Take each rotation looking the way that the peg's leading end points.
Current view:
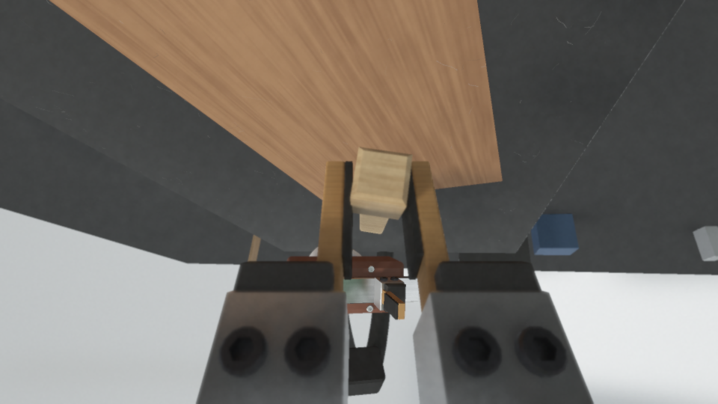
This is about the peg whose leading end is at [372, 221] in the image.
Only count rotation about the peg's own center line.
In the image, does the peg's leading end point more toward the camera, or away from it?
Away
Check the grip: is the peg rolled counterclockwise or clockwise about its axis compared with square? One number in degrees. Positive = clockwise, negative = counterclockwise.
8.8
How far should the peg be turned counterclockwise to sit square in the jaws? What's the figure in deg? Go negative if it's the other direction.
8.8
